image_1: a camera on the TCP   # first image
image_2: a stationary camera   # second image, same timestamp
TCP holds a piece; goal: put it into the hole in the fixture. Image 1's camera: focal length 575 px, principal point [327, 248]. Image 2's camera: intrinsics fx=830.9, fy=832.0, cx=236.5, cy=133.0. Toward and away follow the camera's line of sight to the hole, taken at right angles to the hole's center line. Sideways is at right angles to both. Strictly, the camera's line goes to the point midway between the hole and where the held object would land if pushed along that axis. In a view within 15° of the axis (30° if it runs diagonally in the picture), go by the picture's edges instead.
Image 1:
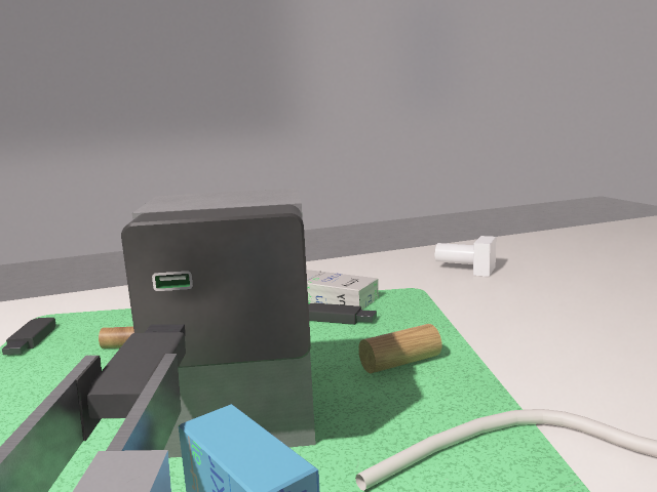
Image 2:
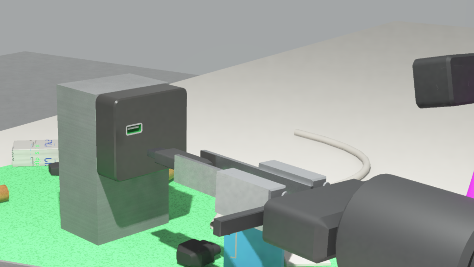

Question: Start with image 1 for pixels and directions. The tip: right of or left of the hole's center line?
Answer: right

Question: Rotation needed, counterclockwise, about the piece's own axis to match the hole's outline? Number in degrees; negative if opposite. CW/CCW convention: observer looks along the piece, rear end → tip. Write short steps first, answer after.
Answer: Across its tip, its midline runs from [150, 330] to [185, 329]
Matched to the hole, that would run from [150, 331] to [185, 329]
So it's rolled about 2° clockwise
So: +2

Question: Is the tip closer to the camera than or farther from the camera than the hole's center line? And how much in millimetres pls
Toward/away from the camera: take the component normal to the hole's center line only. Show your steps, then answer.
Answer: Image 1: tip at [167, 330], hole at [172, 281]
Image 2: tip at [153, 151], hole at [134, 129]
Let g be the gap along the axis, d the offset away from image 1's camera, and s the offset to the right in image 1
s ≈ 7.0 mm
In image 1 it looks 15.5 mm out along the axis: 0.34 g + 0.94 d - 0.04 s = 15.5
In image 2 it looks 17.1 mm out along the axis: 0.66 g - 0.14 d + 0.74 s = 17.1
Solving: g = 20.1 mm, d = 9.5 mm
So: farther, 9.5 mm

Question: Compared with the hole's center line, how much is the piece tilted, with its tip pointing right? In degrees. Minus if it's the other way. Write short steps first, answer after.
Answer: Tip at [167, 330]
50 mm back along its center line: [120, 400]
If it were straight, that would be at [132, 400]
The difference has a component of 10.7 px left
At about 3.84 px/mm, that's 10.7 / 3.84 = 2.8 mm
Its rear end leans asin(2.8 / 50) = 3° that way, so its tip points right
So: +3
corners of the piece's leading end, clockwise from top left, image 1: [150, 324], [184, 323], [185, 335], [151, 336]
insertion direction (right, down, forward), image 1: [-0.08, -0.24, 0.97]
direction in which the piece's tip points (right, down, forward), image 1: [-0.02, -0.23, 0.97]
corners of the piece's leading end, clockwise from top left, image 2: [146, 149], [160, 147], [160, 153], [146, 155]
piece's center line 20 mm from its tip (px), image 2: [171, 157]
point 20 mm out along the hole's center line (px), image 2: [152, 134]
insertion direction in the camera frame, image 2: [-0.72, -0.19, 0.67]
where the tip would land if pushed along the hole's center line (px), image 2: [134, 145]
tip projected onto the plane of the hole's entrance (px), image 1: [177, 310]
